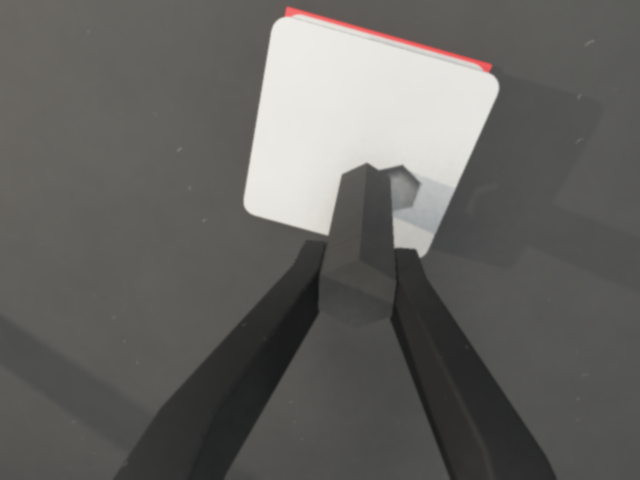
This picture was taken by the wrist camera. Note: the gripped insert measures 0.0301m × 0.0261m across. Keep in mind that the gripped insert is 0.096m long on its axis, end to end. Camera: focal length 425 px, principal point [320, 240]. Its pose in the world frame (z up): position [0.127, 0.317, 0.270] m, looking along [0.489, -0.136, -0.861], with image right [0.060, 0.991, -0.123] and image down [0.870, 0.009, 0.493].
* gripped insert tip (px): [364, 188]
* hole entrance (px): [394, 190]
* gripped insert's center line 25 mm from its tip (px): [363, 208]
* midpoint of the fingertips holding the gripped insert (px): [358, 267]
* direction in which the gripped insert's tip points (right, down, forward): [0.12, -0.49, 0.86]
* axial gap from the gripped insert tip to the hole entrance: 12.0 mm
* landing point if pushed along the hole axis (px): [365, 180]
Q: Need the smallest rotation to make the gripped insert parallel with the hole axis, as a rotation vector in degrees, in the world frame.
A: [0, 0, 0]
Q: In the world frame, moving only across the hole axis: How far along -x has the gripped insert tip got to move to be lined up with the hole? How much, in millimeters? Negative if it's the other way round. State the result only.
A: -6.0
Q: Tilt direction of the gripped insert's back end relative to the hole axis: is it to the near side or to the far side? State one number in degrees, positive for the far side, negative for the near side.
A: 0.0
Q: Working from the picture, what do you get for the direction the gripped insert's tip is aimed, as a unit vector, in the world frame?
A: [0.00, 0.00, -1.00]
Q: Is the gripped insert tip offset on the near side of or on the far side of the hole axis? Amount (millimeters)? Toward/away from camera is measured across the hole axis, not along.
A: 6.0 mm to the near side
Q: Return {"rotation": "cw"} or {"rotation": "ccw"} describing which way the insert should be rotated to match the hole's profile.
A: {"rotation": "cw"}
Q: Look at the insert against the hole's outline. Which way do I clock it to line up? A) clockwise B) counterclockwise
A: A
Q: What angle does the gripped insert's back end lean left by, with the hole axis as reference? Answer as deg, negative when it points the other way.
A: 0.0
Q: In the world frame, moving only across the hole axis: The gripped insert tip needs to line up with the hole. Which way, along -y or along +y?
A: +y
